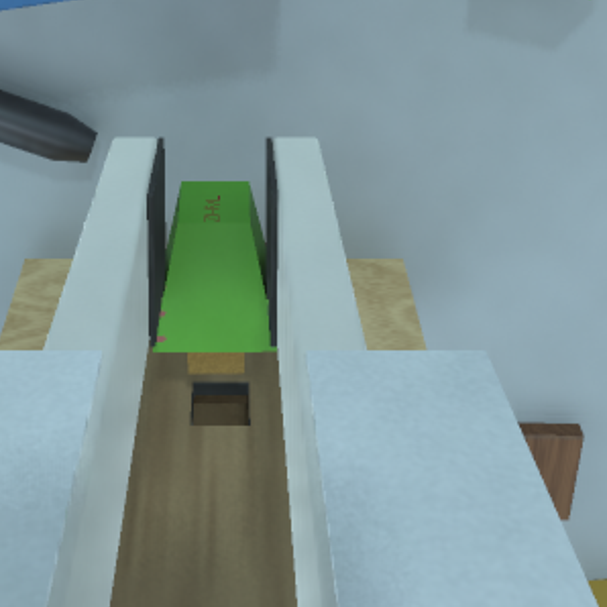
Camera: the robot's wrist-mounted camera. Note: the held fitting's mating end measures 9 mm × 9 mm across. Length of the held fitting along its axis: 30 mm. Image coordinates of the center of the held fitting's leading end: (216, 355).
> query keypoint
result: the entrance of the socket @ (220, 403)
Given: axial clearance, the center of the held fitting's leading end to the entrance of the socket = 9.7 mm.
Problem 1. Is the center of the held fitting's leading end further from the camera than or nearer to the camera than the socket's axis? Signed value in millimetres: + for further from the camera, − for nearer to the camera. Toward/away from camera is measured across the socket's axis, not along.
0.4
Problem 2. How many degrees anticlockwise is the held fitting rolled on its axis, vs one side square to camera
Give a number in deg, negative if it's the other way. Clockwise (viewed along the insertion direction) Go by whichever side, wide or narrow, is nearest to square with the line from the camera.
-1
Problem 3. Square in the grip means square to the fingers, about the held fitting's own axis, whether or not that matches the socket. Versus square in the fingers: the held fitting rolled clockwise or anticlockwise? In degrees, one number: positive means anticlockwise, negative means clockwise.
0
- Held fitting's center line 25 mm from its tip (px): (214, 226)
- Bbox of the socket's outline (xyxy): [191, 383, 248, 424]
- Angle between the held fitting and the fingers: 81 deg
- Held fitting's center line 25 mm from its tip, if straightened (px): (215, 225)
